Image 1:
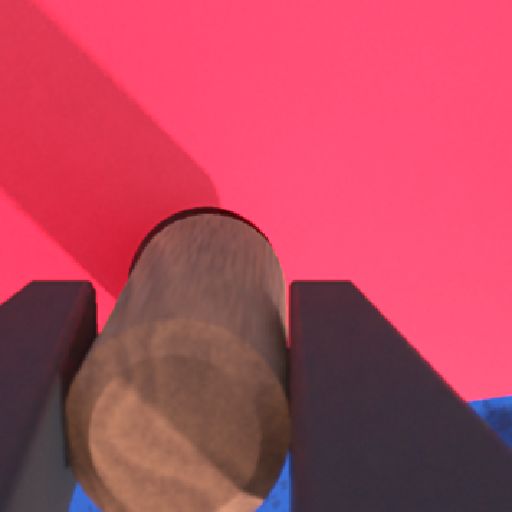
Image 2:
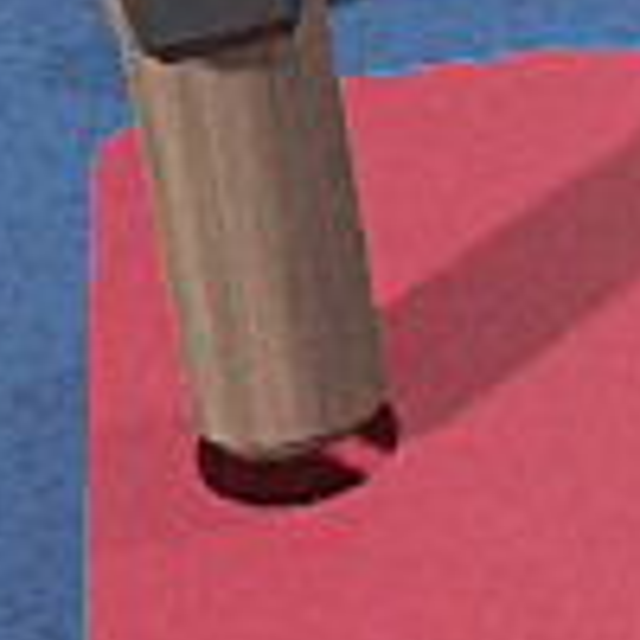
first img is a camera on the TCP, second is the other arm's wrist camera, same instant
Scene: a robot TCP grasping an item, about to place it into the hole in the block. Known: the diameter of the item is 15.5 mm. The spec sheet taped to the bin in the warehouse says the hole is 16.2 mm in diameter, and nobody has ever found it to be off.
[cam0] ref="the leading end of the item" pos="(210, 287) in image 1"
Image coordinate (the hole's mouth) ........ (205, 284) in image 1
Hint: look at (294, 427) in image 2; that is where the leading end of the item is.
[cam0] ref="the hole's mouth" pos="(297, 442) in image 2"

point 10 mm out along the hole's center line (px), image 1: (227, 299)
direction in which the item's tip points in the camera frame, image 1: [0.00, -0.19, 0.98]
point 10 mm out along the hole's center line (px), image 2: (278, 340)
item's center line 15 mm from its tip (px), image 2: (263, 248)
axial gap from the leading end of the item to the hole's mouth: 1.6 mm
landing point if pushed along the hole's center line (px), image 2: (297, 443)
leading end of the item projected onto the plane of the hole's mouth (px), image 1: (206, 284)
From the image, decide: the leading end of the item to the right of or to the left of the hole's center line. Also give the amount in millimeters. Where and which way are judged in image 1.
0.1 mm right
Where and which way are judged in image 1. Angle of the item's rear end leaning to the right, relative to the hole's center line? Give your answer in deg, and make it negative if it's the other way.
-15
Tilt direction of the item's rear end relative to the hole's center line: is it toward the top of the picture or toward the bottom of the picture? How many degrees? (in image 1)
1° down
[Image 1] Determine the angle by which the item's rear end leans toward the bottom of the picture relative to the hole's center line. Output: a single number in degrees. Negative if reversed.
1
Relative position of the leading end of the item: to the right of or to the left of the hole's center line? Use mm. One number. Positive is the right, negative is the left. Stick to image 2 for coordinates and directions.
0.0
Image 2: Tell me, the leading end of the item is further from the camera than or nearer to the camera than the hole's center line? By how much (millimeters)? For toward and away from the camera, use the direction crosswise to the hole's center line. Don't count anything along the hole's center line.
0.1 mm nearer
